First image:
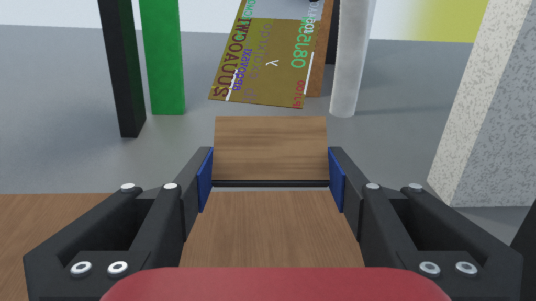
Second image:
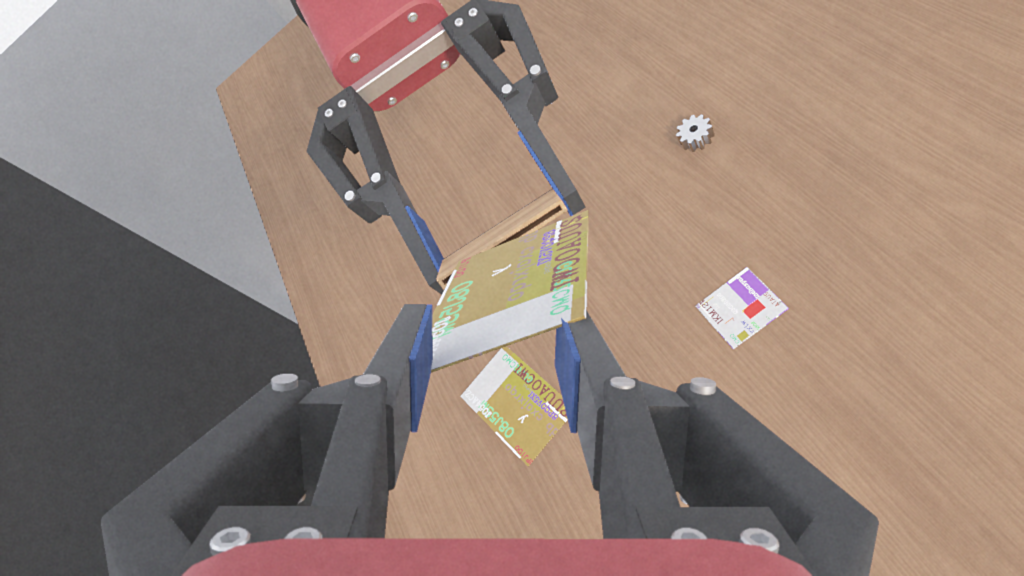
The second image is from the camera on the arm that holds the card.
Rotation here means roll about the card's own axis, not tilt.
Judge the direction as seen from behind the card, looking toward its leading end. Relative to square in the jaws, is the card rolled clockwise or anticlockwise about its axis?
Anticlockwise
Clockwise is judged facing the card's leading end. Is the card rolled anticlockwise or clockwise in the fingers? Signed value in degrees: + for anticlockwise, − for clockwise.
-26
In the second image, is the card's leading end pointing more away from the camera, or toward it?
Away
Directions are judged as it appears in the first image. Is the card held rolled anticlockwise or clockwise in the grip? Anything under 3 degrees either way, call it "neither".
Clockwise
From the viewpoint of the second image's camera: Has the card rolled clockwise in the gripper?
No
